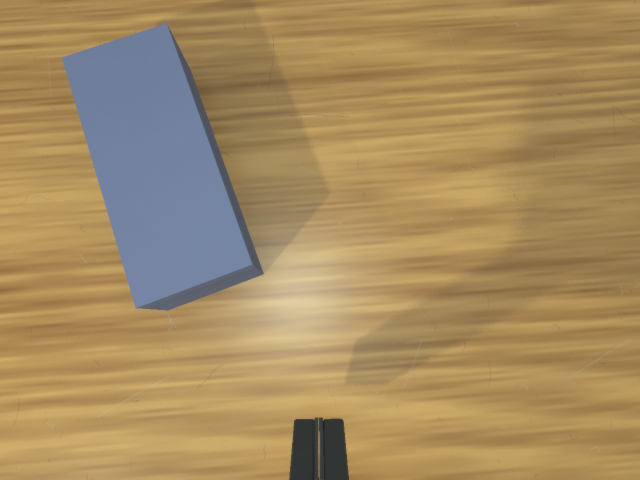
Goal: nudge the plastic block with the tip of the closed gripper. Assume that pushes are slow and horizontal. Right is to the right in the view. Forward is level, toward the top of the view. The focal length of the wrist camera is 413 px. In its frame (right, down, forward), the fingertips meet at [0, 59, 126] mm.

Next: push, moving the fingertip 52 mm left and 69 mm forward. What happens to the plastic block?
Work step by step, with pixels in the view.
The push goes from [318, 433] to [162, 214].
In the view, it goes mostly up.
The center of mass is at [167, 170]. Projected to the push's height, it's at [161, 165].
The push's line passes left of the center of mass.
Pushing up, left of the center of mass, turns it clockwise.
Answer: It slides, and turns clockwise by about 10° (seen from above).

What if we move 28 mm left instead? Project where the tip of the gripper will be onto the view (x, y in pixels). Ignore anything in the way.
[227, 432]

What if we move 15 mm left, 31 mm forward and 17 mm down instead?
[276, 327]

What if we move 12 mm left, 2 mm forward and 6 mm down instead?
[281, 421]

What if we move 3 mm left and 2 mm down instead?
[309, 431]
